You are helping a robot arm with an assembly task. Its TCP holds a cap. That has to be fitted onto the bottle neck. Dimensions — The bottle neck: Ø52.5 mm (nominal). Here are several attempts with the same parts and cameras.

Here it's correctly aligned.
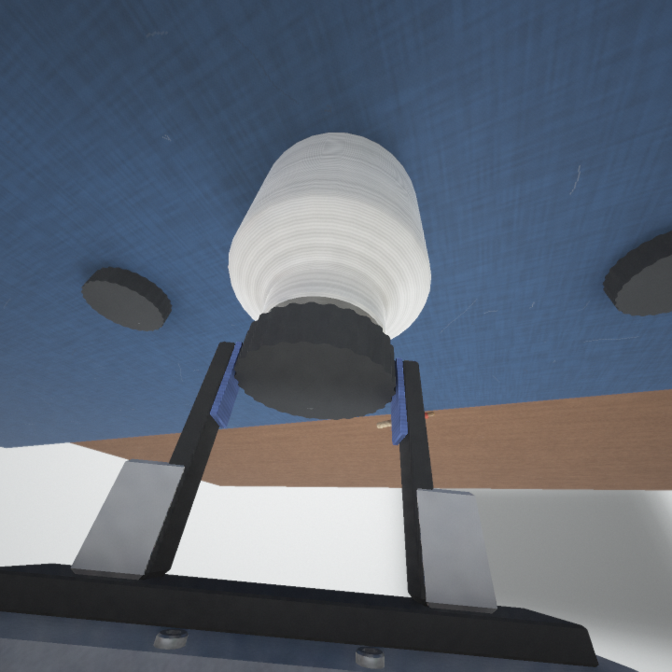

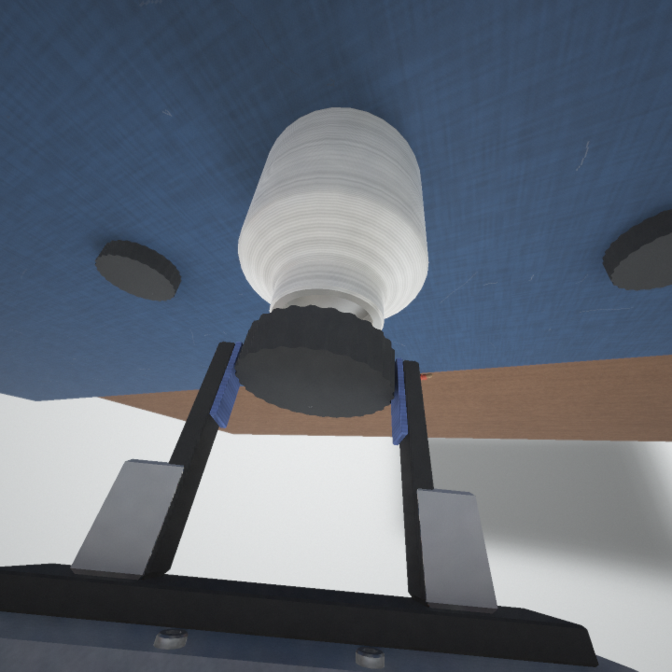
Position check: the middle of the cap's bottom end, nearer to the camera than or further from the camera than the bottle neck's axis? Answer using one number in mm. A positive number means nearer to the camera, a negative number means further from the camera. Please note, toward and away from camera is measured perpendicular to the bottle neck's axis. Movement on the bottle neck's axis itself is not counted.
9

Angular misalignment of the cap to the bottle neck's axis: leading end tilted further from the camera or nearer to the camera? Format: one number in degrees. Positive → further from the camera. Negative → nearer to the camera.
5.8
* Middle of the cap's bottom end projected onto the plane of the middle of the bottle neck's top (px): (326, 313)
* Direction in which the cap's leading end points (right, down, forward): [0.12, -0.82, 0.55]

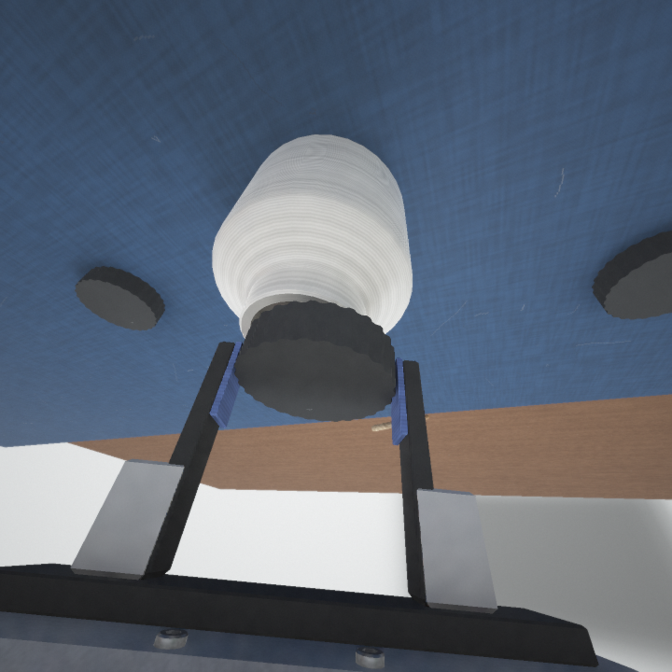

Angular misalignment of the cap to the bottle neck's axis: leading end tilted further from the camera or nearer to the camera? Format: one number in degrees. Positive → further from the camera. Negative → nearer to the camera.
0.7
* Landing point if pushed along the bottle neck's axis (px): (322, 340)
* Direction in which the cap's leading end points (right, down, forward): [0.10, -0.78, 0.62]

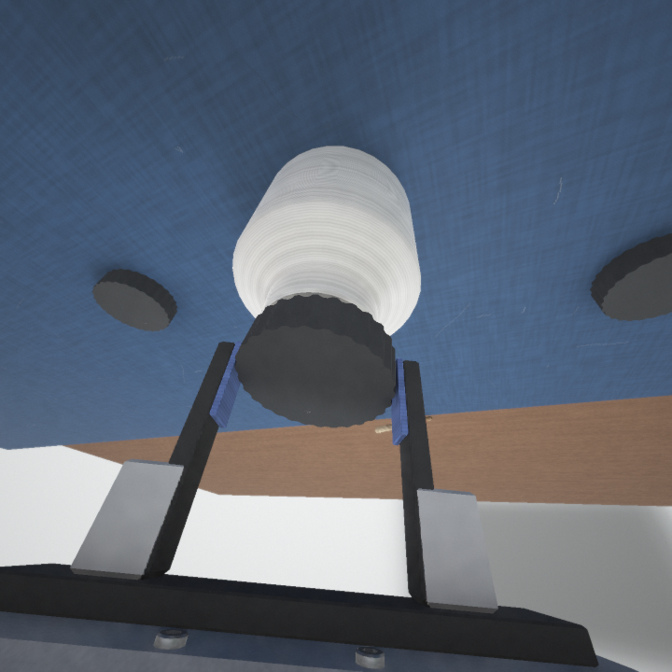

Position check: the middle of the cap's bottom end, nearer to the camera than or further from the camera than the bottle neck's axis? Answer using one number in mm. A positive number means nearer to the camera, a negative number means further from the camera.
5

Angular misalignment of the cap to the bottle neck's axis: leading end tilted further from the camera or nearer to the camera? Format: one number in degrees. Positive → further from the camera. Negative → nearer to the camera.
6.1
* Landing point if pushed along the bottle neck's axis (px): (325, 330)
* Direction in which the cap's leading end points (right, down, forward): [0.14, -0.69, 0.71]

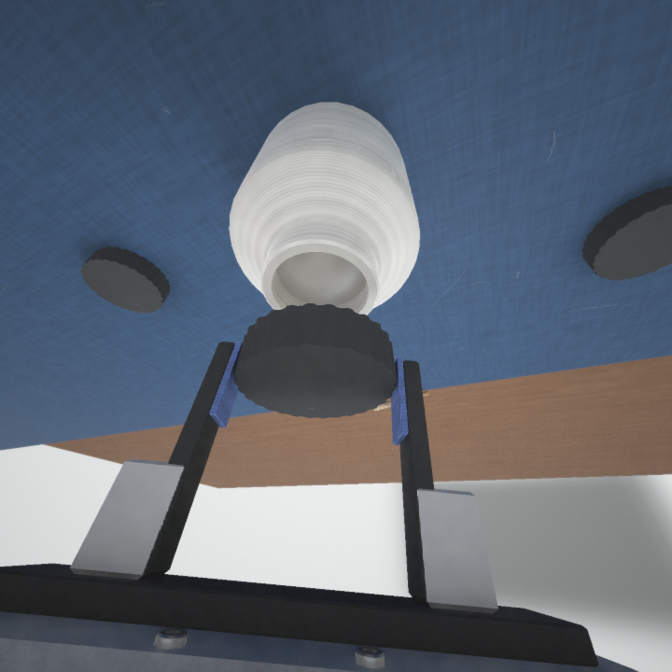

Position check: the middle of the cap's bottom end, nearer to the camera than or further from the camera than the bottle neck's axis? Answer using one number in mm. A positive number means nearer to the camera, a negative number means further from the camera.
-6

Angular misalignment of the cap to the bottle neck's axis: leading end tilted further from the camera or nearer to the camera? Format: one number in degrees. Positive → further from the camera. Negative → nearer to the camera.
-0.7
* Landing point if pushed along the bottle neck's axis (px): (323, 303)
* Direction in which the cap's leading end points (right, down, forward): [0.01, -0.81, 0.59]

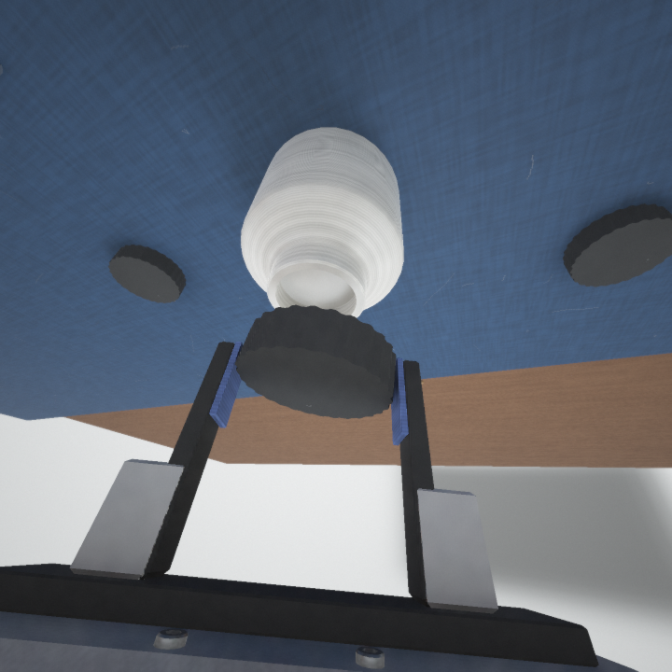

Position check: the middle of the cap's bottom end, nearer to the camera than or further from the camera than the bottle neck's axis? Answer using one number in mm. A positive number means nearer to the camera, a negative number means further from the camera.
16

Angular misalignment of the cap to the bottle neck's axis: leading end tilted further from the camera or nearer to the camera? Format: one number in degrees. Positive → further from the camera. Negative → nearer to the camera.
-1.1
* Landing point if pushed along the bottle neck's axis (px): (331, 281)
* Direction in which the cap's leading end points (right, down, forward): [0.19, -0.82, 0.54]

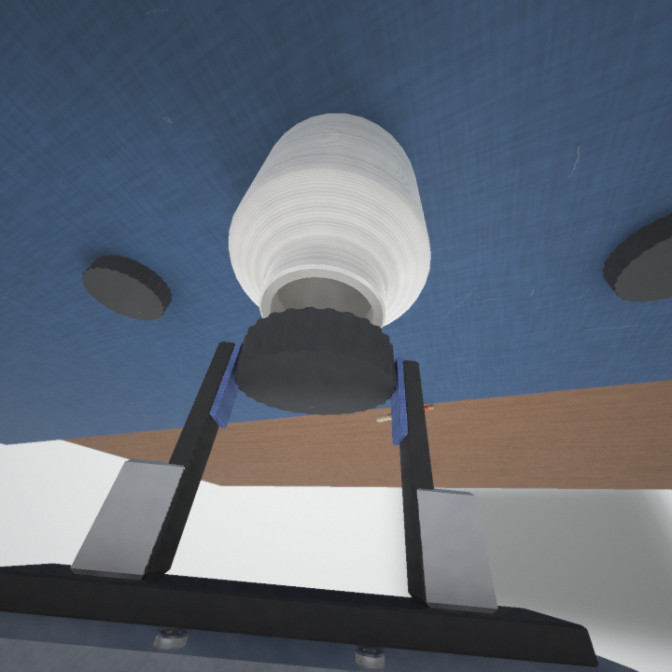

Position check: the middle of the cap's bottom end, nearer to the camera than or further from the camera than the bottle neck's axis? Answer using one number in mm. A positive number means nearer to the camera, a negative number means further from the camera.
-5

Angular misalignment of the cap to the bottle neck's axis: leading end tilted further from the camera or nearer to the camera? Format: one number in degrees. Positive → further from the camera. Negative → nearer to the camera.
-4.2
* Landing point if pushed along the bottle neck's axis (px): (323, 326)
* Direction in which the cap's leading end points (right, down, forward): [0.03, -0.84, 0.54]

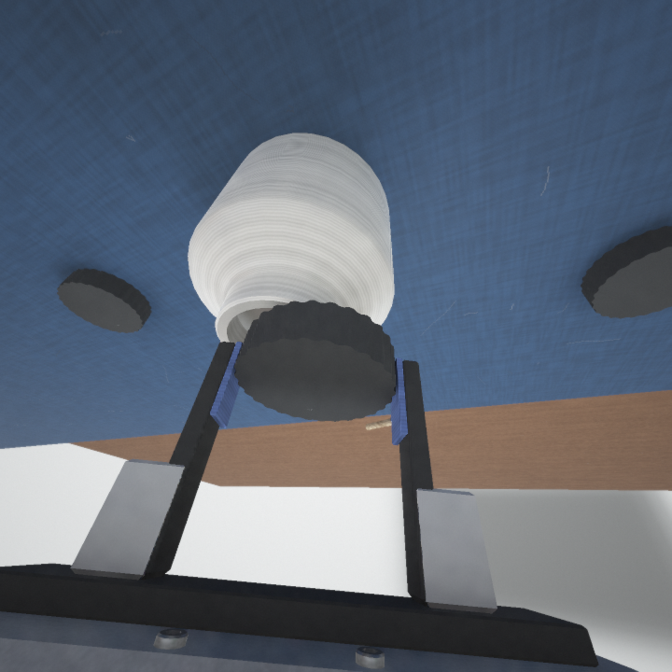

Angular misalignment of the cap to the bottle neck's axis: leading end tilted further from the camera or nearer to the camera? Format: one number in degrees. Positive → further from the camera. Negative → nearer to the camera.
1.6
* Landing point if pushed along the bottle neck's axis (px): (321, 348)
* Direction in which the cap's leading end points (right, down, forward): [0.09, -0.78, 0.62]
